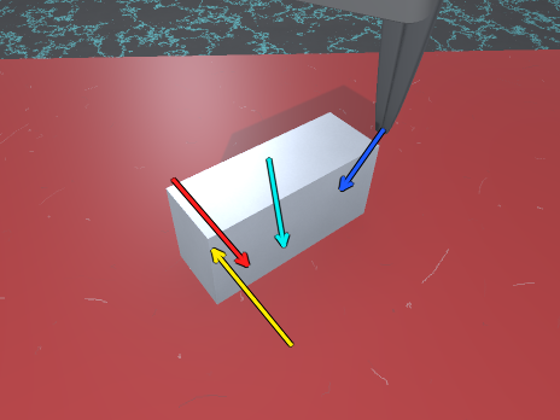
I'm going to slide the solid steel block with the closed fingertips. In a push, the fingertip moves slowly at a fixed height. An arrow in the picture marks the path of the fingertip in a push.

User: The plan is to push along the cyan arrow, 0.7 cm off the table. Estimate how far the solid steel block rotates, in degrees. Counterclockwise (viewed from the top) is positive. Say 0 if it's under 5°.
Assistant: -32
